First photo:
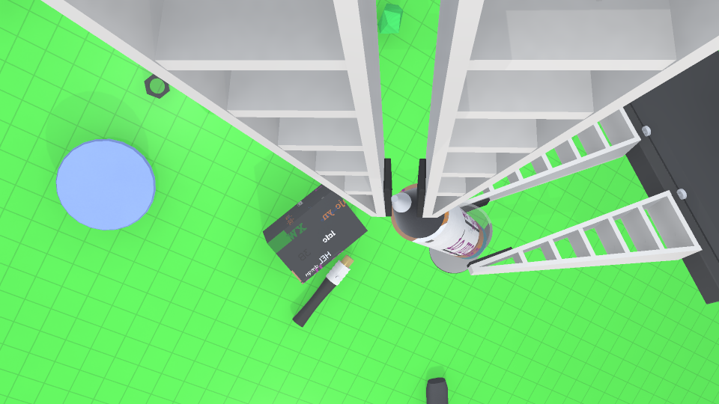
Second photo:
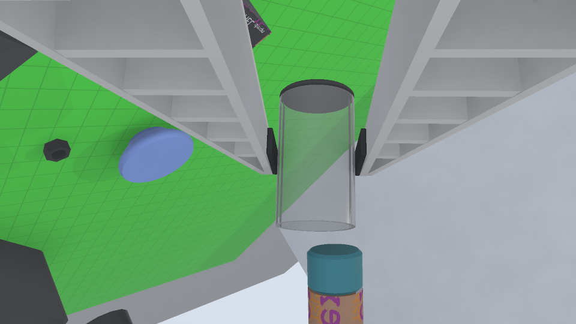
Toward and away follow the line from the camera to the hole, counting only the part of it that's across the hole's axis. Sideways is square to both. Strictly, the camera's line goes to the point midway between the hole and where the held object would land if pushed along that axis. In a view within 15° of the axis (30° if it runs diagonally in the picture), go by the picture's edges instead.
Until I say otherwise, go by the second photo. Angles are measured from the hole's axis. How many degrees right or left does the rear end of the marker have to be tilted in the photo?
2° left.
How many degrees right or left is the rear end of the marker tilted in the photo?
2° right.
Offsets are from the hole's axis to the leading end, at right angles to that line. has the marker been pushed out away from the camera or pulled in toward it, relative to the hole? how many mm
pushed out away from the camera, 2.6 mm
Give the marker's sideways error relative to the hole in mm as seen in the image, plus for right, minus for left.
+5.7 mm
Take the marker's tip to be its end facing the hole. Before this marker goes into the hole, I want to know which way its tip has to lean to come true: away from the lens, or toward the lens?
Away from the lens
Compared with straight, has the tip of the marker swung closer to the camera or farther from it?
closer
